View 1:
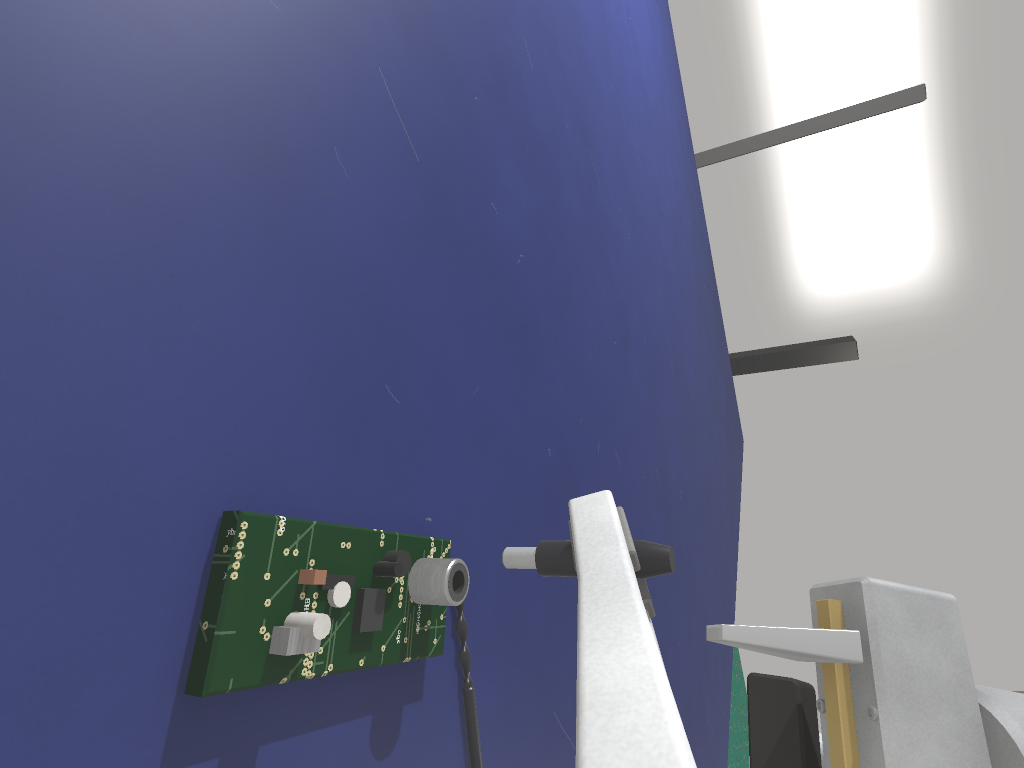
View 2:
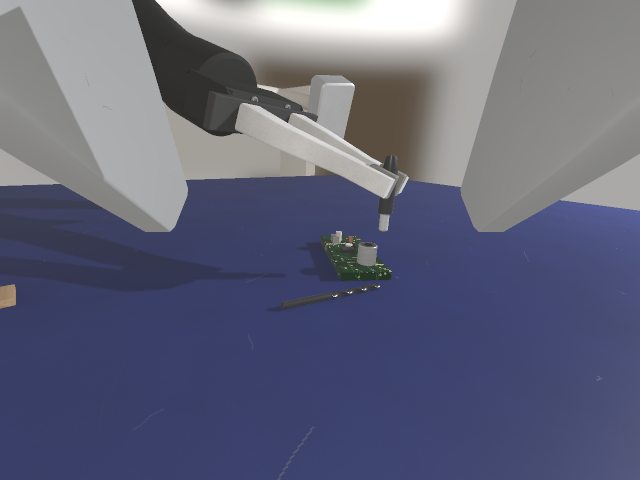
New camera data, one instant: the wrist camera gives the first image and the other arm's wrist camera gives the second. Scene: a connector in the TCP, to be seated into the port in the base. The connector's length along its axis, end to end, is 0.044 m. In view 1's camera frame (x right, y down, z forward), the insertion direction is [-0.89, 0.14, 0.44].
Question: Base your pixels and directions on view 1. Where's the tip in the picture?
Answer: (505, 557)
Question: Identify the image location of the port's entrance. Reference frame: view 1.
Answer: (458, 582)
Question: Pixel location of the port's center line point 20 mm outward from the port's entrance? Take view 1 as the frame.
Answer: (525, 584)
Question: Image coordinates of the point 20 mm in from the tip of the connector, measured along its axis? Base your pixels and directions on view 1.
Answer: (574, 558)
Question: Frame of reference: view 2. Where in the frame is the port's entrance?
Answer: (368, 244)
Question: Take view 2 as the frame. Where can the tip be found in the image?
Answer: (383, 230)
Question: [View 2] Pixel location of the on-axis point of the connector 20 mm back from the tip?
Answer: (386, 198)
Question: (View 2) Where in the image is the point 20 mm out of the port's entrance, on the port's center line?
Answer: (371, 213)
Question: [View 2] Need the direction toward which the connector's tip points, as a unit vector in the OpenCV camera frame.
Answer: [-0.06, 0.96, 0.27]
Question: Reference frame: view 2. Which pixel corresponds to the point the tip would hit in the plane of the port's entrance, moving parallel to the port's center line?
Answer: (381, 247)
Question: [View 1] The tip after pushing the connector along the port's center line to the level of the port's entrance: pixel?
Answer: (470, 557)
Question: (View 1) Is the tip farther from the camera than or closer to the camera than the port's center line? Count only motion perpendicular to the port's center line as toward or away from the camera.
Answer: farther
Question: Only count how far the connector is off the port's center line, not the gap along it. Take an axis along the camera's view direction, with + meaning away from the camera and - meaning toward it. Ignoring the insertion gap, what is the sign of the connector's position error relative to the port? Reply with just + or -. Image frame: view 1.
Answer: +
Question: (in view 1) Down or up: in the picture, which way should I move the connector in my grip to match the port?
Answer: down
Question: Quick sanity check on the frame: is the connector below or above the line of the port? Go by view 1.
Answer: Above
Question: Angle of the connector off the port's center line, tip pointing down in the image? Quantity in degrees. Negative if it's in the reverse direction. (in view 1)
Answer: 0.0
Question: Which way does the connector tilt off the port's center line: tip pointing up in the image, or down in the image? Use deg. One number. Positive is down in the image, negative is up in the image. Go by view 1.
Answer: 0.0
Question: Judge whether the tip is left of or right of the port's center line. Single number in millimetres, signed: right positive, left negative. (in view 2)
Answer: 8.1
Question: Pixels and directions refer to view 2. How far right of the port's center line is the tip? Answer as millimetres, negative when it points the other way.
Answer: 8.1
